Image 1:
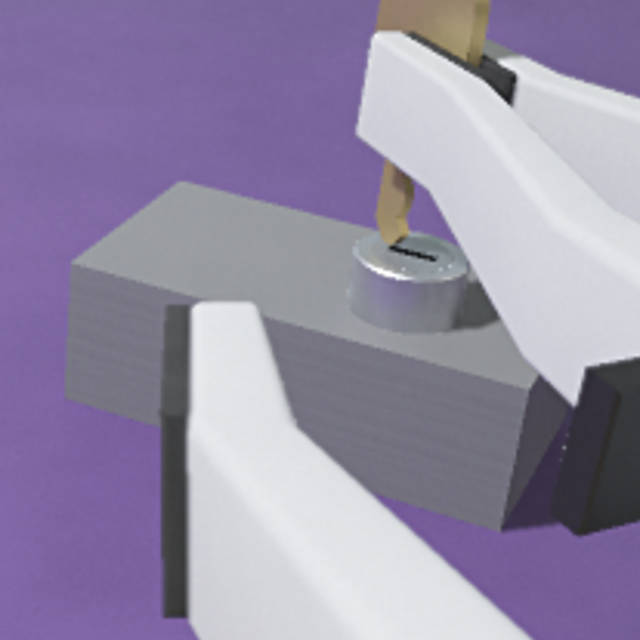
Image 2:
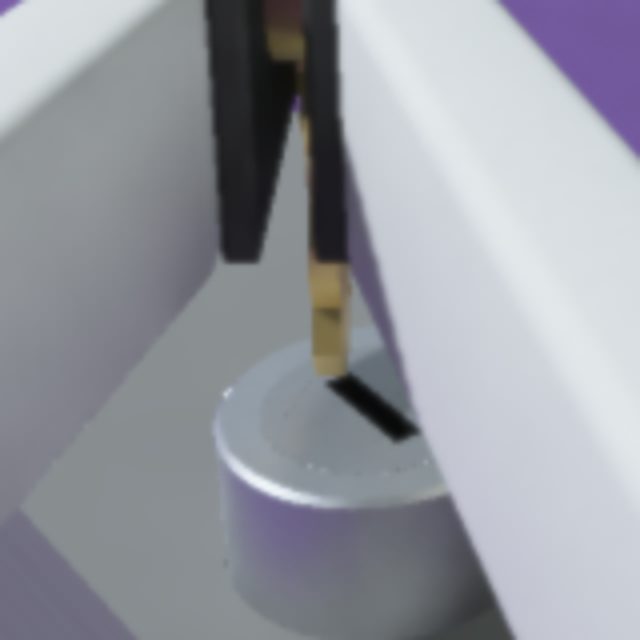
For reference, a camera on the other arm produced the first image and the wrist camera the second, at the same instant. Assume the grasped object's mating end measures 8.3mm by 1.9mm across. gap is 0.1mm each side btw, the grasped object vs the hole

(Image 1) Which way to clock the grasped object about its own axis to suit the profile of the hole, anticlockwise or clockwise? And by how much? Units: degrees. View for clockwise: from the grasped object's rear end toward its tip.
36.7° anticlockwise
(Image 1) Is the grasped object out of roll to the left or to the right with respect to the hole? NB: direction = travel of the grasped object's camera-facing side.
Left
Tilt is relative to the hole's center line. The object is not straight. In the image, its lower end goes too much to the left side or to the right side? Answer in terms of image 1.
left
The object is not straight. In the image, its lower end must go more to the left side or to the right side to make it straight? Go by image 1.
right
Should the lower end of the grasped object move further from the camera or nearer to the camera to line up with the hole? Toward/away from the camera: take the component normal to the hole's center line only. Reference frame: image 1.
Nearer
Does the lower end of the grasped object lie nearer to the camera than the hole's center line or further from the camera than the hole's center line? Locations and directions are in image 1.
Further
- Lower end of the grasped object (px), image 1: (390, 242)
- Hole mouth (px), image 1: (412, 253)
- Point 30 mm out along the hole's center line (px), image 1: (438, 87)
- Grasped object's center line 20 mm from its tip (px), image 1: (410, 133)
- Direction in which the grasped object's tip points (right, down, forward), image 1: [-0.11, 0.86, 0.50]
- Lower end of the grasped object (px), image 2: (333, 364)
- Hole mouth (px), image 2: (372, 407)
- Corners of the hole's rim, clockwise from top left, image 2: (322, 384), (351, 372), (424, 432), (395, 444)
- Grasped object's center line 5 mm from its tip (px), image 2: (330, 297)
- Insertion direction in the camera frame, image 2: [0.02, 0.92, 0.40]
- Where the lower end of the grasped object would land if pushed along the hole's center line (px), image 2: (334, 381)
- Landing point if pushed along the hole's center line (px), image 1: (389, 248)
